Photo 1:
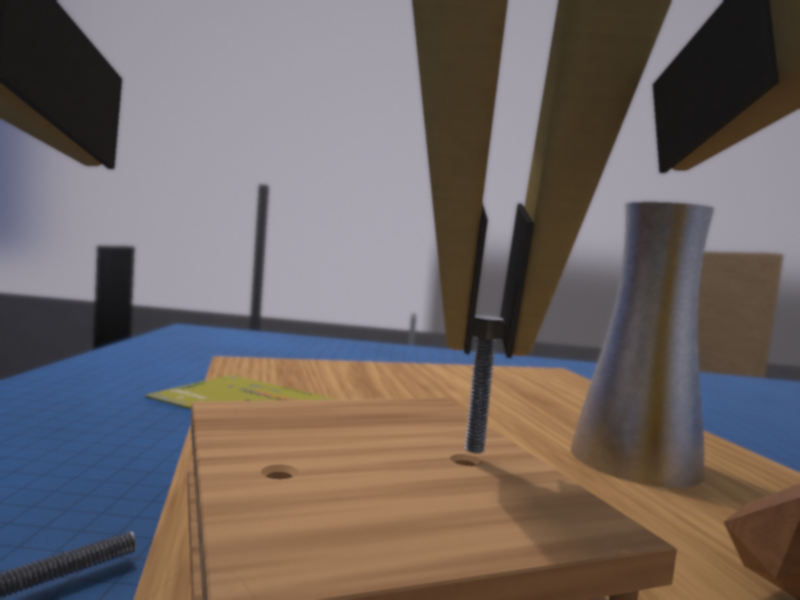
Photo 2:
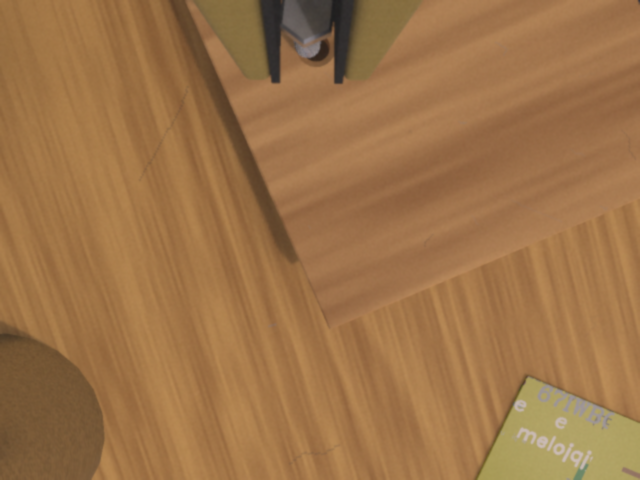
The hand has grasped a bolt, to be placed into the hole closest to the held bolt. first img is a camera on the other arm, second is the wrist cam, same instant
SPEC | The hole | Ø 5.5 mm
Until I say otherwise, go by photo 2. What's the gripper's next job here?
Move the bolt 1.7 mm right. Then push it straight in.
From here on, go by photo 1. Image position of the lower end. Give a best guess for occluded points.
[474, 450]
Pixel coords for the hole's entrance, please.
[466, 459]
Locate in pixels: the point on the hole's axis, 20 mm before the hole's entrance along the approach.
[474, 378]
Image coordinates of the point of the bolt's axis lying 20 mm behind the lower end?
[482, 369]
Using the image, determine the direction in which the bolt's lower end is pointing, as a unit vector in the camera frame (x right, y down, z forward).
[-0.09, 0.99, 0.10]
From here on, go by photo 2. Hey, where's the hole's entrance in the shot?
[316, 46]
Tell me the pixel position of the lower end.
[307, 44]
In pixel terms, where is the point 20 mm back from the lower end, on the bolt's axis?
[307, 26]
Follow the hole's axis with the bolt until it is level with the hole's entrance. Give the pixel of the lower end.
[307, 46]
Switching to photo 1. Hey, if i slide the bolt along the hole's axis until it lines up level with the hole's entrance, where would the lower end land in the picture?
[473, 460]
